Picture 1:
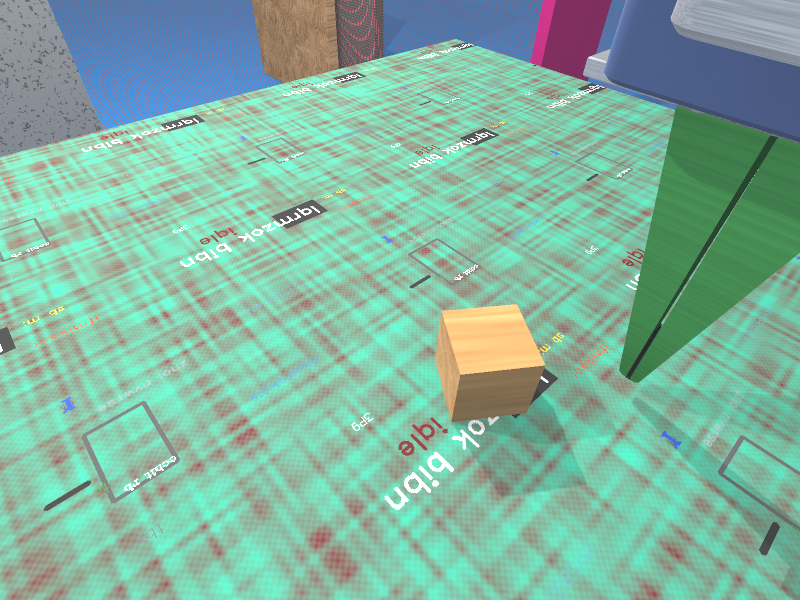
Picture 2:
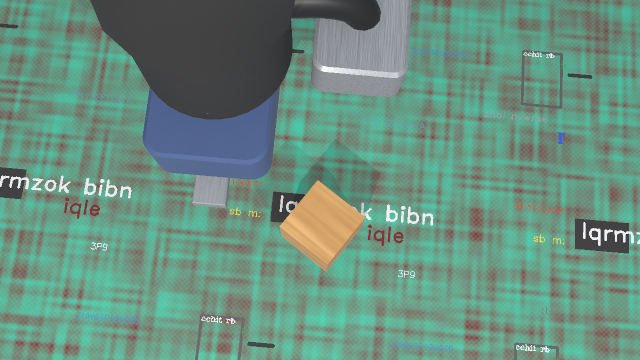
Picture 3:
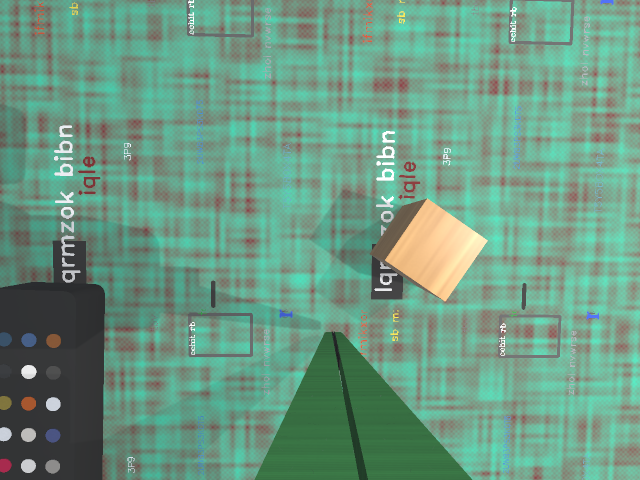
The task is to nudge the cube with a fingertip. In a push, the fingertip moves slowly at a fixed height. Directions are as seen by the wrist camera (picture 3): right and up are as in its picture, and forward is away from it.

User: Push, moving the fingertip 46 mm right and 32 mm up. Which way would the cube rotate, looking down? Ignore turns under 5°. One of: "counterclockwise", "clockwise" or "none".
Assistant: counterclockwise
